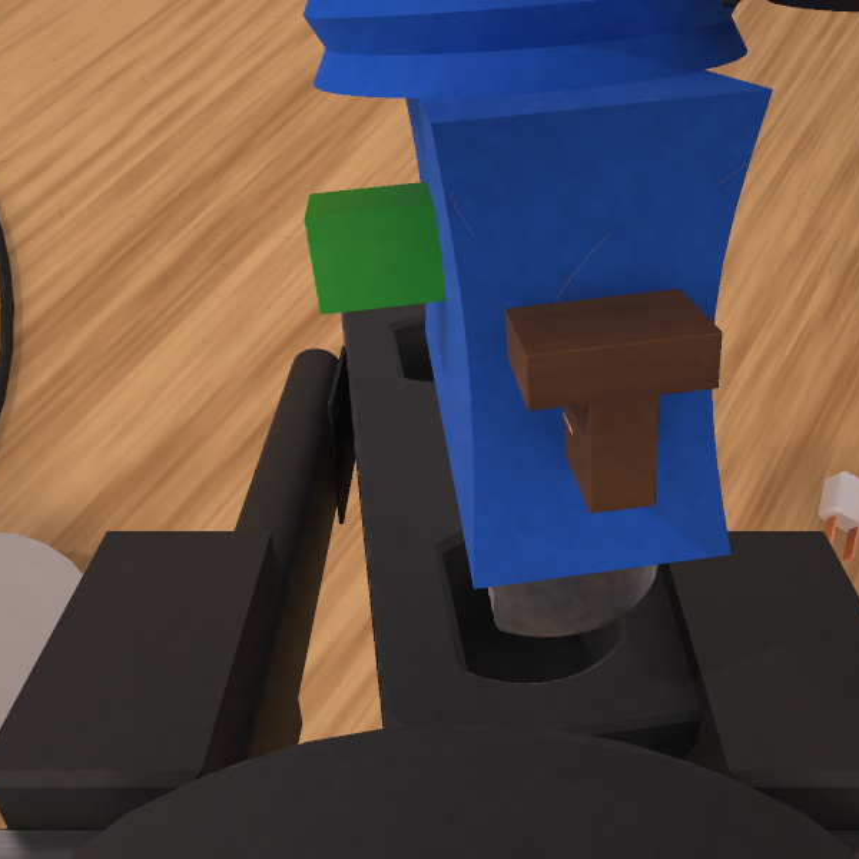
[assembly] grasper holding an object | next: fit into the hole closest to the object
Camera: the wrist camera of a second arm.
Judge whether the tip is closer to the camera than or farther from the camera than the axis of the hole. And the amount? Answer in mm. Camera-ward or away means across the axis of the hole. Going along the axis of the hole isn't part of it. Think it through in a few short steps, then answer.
Tip at (545, 564), hole at (519, 593)
Gap along the axis ≈ 12.4 mm
Pushed straight in, it lands at (539, 655)
Its miss has a component of 60.1 px closer to the camera
Scale that way ≈ 6.73 px/mm
Offset = 60.1 / 6.73 = 8.9 mm
Answer: closer, 8.9 mm
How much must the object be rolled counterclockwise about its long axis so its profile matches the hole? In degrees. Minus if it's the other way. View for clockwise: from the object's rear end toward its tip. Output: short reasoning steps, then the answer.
Across its tip, its midline runs from (464, 575) to (625, 553)
Matched to the hole, that would run from (464, 577) to (624, 551)
So it's rolled about 3° clockwise
Answer: 3
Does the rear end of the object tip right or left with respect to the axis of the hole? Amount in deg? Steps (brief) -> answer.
Tip at (545, 564)
30 mm back along its center line: (532, 259)
If it were straight, that would be at (563, 266)
The difference has a component of 31.2 px left
At about 12.96 px/mm, that's 31.2 / 12.96 = 2.4 mm
Its rear end leans asin(2.4 / 30) = 5° that way, so its tip points right
Answer: left, 5°
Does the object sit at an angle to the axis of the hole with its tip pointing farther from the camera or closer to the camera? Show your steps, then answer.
Tip at (545, 564)
30 mm back along its center line: (532, 259)
If it were straight, that would be at (563, 266)
The difference has a component of 7.6 px farther from the camera
At about 4.76 px/mm, that's 7.6 / 4.76 = 1.6 mm
Its rear end leans asin(1.6 / 30) = 3° that way, so its tip points closer to the camera
Answer: closer
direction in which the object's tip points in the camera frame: [0.08, 0.87, 0.48]
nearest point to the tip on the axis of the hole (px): (523, 505)
